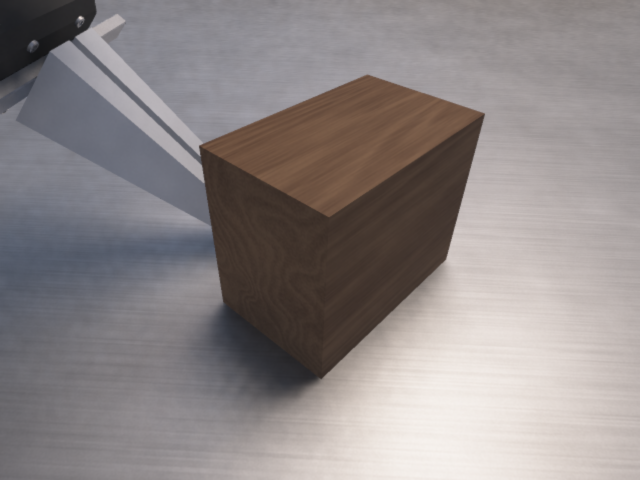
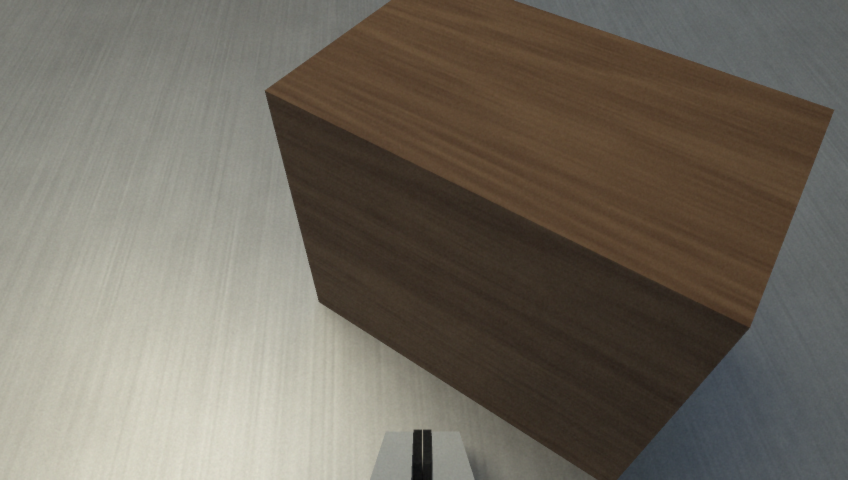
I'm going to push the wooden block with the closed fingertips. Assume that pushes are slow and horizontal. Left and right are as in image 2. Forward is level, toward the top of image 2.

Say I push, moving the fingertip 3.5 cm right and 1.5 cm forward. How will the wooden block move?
It slides, and turns counterclockwise by about 20° (seen from above).

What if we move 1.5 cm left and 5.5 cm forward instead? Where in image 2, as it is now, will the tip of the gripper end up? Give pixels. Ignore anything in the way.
(375, 269)
